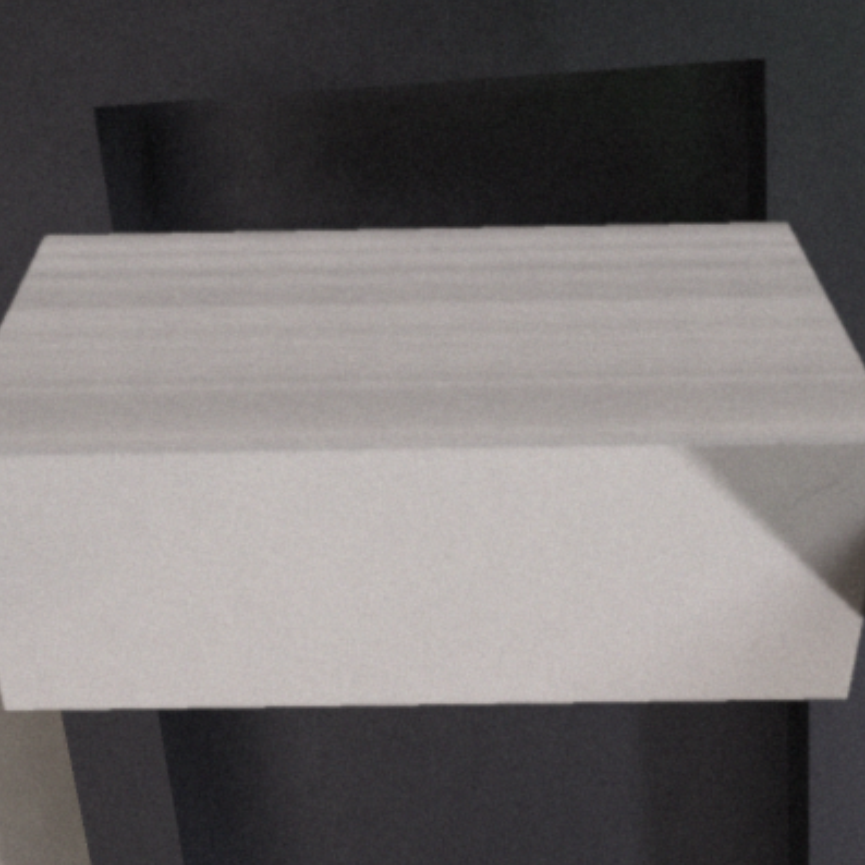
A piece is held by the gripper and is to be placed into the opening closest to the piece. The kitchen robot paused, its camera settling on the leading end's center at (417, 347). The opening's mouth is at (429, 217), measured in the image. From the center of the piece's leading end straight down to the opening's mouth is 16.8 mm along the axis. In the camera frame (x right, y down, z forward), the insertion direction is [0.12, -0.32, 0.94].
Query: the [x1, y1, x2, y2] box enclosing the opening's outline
[92, 57, 768, 357]
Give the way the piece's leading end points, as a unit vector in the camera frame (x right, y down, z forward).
[0.00, -0.51, 0.86]
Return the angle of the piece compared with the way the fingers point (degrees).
4°
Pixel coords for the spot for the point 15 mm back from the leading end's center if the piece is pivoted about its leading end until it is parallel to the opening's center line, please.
(395, 417)
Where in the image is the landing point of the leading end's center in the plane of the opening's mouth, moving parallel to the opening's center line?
(435, 286)
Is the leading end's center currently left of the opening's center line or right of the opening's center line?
Right
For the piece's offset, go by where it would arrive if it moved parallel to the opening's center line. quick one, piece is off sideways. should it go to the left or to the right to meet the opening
to the left
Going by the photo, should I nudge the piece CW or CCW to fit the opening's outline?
Nudge it 5° CCW.
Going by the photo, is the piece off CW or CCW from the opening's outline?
It's off 5° CW.
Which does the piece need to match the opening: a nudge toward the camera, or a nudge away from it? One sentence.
It needs a nudge toward the camera.
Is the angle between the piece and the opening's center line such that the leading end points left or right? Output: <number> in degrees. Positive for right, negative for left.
-10
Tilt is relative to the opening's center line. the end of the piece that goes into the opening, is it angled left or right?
left
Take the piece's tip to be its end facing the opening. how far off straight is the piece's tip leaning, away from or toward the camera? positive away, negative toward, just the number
-9°
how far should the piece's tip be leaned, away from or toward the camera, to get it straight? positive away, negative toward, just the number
+9°
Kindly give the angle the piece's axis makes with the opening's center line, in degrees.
13°
